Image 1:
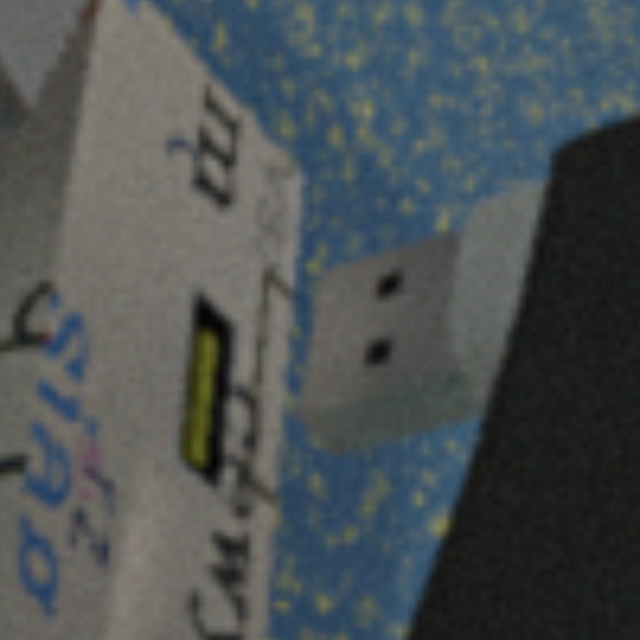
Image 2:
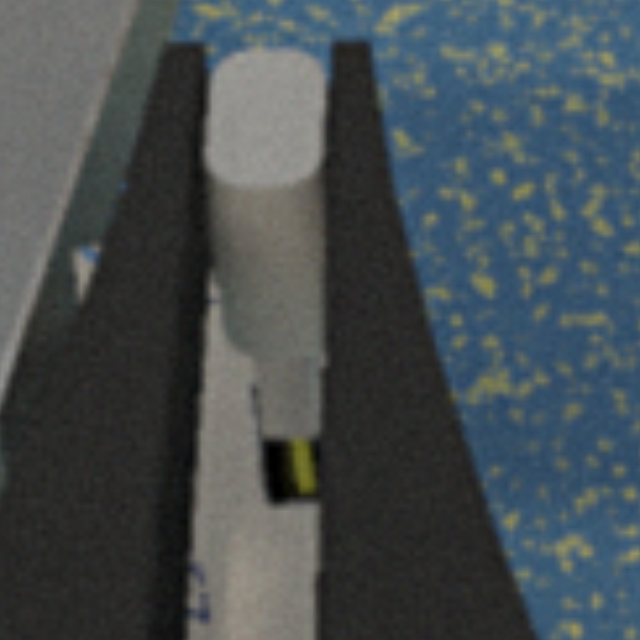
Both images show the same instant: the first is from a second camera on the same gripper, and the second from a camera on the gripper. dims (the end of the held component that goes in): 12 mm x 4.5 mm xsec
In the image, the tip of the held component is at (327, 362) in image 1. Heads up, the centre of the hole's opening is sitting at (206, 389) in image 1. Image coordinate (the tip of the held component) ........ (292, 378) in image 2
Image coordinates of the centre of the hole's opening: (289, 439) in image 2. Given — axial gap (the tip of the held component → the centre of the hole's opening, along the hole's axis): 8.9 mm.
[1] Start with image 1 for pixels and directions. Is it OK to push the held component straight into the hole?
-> No. Swing the held component's rear end 3° toward the bottom of the picture and 4° away from the viewer, pivoting on its leading end. Twist it 9° anticlockwise, as seen from its rear end. Then push it straight in.
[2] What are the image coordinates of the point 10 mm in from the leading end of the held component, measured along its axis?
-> (463, 322)
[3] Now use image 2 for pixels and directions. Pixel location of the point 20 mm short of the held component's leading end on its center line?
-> (276, 220)
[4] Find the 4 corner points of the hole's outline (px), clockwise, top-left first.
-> (251, 382), (310, 377), (329, 499), (268, 504)
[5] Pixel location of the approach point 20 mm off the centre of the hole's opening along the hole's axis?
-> (295, 293)
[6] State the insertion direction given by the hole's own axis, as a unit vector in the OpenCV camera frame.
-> [-0.07, 0.70, 0.71]
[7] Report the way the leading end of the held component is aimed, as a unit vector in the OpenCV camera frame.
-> [0.01, 0.69, 0.72]
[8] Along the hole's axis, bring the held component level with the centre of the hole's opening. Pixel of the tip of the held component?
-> (289, 439)
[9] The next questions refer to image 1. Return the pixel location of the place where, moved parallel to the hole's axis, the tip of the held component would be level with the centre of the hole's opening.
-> (206, 390)
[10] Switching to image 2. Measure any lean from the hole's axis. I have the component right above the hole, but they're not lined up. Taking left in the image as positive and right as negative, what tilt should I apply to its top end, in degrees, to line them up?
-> -5°
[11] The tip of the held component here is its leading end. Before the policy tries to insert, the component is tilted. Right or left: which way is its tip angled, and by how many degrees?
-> Right, 5 degrees
